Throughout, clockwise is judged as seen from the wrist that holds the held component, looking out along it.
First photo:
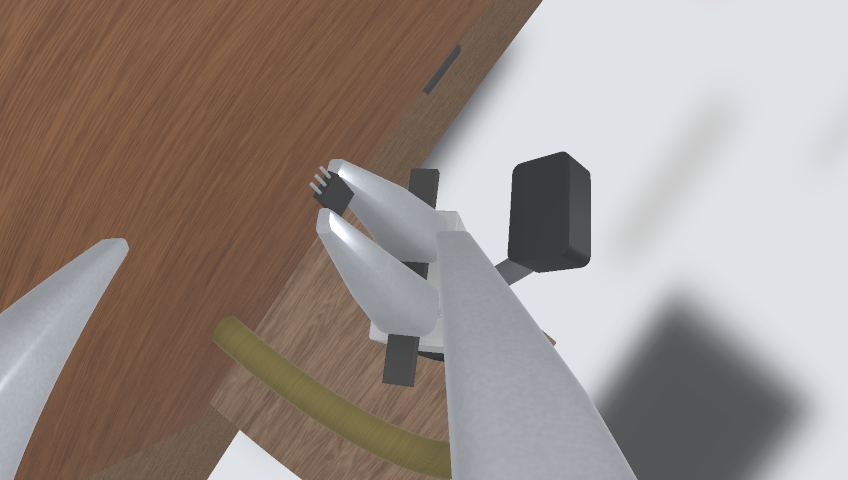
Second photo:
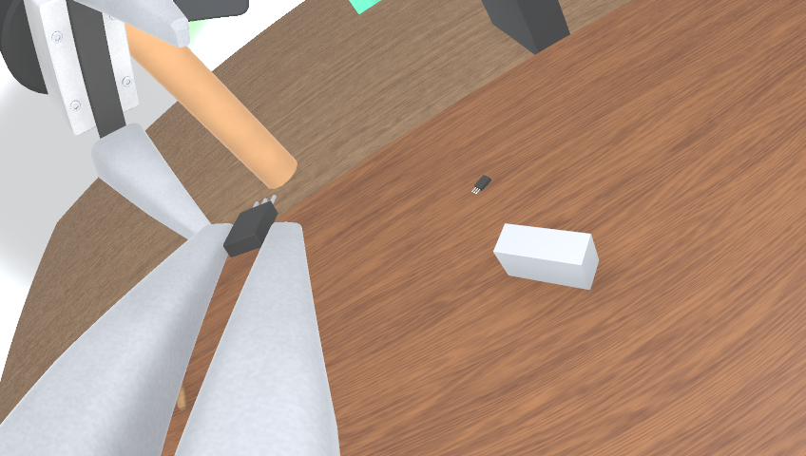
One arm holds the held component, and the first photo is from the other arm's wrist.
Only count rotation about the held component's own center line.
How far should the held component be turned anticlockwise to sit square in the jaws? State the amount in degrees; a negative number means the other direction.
-21
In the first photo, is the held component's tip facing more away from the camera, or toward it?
toward
